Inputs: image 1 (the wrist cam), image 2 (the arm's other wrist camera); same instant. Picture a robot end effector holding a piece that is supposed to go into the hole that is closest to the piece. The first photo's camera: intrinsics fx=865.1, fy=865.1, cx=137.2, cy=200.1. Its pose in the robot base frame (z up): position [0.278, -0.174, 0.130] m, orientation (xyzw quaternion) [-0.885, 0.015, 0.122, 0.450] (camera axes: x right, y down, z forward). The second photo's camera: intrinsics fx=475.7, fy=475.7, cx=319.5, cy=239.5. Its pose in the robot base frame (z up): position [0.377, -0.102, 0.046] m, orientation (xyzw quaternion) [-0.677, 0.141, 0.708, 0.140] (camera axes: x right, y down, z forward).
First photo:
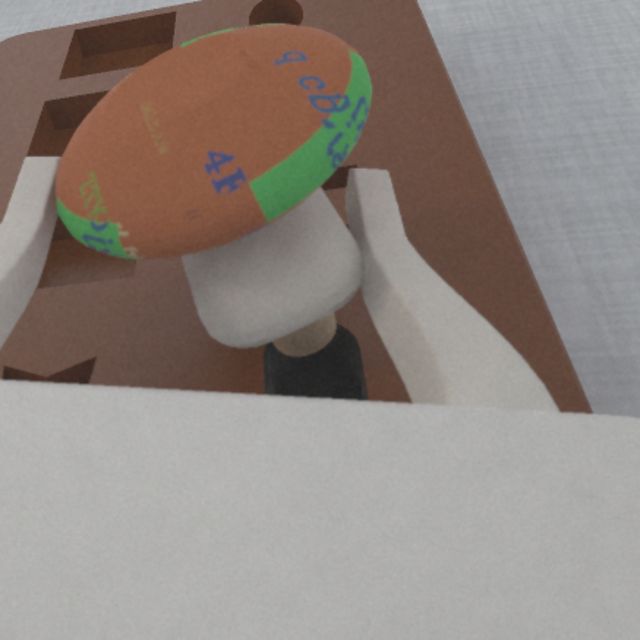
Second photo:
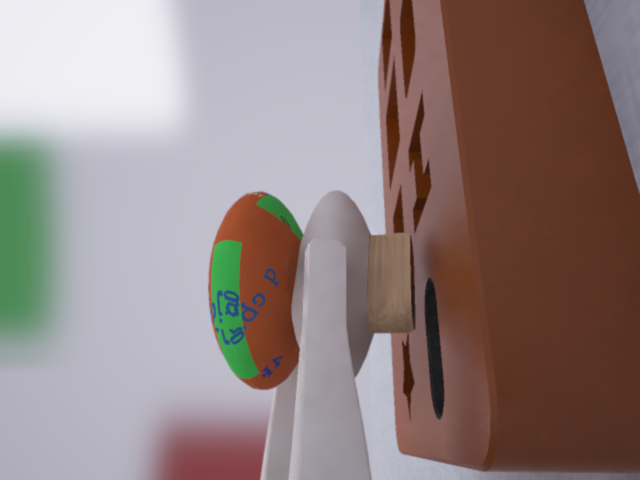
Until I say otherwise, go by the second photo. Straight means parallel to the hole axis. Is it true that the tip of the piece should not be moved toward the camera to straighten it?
Yes

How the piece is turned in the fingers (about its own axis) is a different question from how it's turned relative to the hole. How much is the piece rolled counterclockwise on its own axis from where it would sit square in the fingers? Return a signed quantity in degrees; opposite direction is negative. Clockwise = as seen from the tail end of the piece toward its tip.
13

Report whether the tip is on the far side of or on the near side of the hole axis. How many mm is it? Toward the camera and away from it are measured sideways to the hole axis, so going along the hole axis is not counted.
5.7 mm to the far side

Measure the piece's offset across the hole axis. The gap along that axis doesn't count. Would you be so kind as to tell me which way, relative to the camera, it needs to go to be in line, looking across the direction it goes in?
Toward the camera

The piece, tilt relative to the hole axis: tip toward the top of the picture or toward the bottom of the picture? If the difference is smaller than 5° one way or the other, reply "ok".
ok

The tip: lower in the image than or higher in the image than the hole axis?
higher

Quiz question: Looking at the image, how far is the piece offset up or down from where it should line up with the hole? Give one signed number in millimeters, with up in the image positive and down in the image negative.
+14.4 mm

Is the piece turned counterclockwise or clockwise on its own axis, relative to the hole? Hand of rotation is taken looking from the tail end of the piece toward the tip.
counterclockwise

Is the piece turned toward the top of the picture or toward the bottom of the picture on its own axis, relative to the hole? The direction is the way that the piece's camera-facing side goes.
up

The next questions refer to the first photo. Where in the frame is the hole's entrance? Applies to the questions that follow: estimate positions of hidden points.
(314, 389)

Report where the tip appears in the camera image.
(293, 306)

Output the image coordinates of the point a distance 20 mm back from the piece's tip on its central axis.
(247, 216)

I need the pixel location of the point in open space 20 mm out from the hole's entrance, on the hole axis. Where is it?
(298, 293)

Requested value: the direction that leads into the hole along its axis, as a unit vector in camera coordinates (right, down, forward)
[0.23, 0.79, 0.57]

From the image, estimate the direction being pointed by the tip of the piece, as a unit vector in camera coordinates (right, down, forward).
[0.44, 0.75, 0.49]

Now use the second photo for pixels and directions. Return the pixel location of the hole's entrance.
(433, 345)

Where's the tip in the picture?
(412, 280)

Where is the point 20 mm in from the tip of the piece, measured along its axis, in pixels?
(329, 284)

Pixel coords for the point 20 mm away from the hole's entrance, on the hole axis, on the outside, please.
(340, 345)

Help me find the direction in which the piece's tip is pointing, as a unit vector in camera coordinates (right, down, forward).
[0.96, -0.08, -0.26]

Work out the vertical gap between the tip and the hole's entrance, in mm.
3.1

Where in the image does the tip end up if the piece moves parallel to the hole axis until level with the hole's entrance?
(426, 280)

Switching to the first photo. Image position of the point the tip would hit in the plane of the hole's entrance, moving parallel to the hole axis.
(295, 319)
